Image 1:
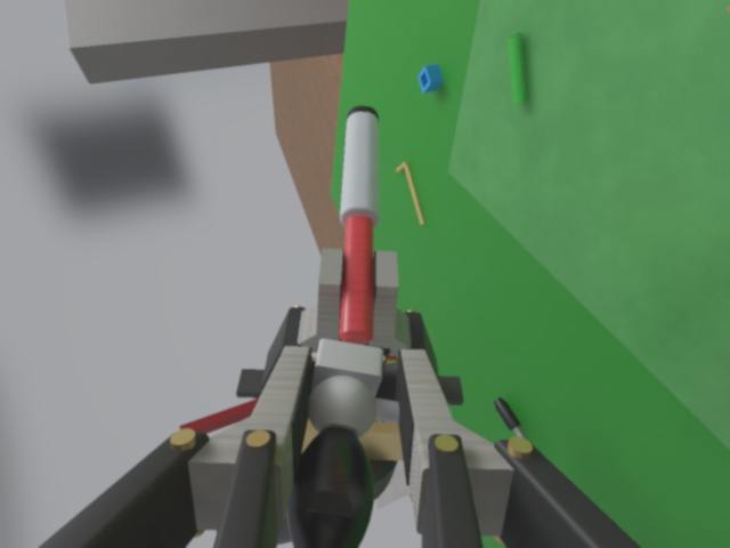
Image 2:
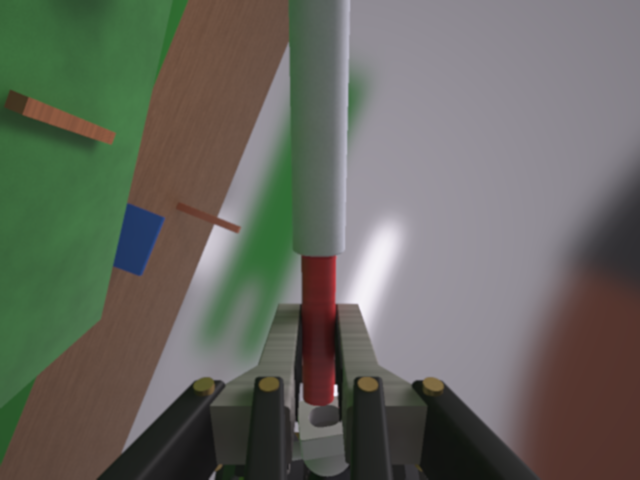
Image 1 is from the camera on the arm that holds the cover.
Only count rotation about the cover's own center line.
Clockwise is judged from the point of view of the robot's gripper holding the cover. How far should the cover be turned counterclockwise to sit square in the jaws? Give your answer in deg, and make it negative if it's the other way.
+8
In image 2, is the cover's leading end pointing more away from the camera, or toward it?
Toward
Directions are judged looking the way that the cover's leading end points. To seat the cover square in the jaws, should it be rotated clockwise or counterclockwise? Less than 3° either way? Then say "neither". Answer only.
Counterclockwise
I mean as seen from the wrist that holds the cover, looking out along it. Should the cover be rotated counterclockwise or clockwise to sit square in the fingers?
Counterclockwise
